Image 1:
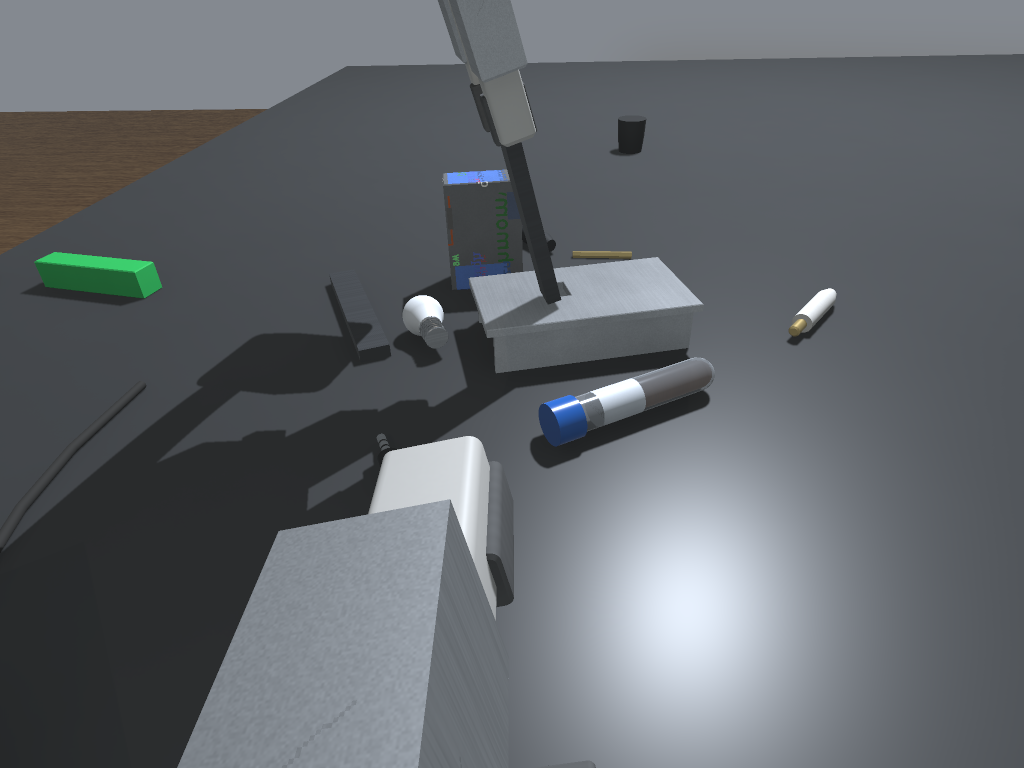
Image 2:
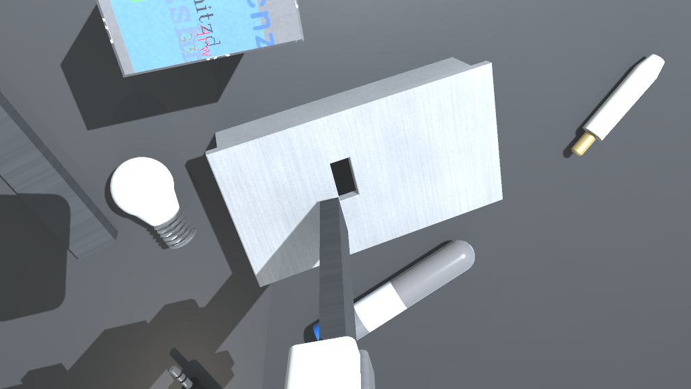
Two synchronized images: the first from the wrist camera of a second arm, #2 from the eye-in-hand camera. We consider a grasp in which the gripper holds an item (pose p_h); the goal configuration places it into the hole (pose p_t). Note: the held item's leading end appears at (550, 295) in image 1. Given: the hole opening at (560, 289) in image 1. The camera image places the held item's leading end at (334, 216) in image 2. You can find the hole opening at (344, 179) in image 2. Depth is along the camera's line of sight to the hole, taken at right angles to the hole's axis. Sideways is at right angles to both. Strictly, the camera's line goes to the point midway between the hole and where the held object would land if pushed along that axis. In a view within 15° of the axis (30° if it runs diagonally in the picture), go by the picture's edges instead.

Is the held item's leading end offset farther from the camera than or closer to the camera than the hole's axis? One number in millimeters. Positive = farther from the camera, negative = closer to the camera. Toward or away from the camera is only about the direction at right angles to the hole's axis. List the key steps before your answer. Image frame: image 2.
Image 2: leading end at (334, 216), hole at (344, 179)
Image 1: leading end at (550, 295), hole at (560, 289)
Let g be the gap along the axis, d the offset away from image 2's camera, and s the offset to the right in image 2
s ≈ -9.9 mm
In image 2 it looks 9.1 mm out along the axis: 0.49 g + 0.87 d + 0.05 s = 9.1
In image 1 it looks -3.0 mm out along the axis: 0.9 g - 0.39 d + 0.2 s = -3.0
Solving: g = 2.9 mm, d = 9.4 mm
So: 9.4

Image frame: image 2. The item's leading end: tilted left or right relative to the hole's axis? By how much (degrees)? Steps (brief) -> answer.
Leading end at (334, 216)
50 mm back along its center line: (338, 314)
If it were straight, that would be at (378, 302)
The difference has a component of 41.3 px left
At about 3.62 px/mm, that's 41.3 / 3.62 = 11.4 mm
Its tail end leans asin(11.4 / 50) = 13° that way, so its leading end points right
So: right, 13°
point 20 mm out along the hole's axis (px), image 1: (560, 250)
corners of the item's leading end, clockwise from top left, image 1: (540, 291), (553, 286), (561, 300), (547, 304)
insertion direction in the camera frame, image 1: [0.03, 0.83, 0.56]
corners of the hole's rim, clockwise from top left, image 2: (330, 164), (349, 157), (359, 194), (340, 201)
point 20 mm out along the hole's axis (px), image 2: (361, 205)
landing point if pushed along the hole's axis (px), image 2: (332, 212)
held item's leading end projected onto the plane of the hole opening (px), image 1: (550, 300)

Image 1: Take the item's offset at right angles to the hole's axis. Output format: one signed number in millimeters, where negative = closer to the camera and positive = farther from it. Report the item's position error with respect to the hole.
-12.8

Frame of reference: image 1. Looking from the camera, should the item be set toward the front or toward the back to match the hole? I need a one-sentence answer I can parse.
It should be set toward the back.
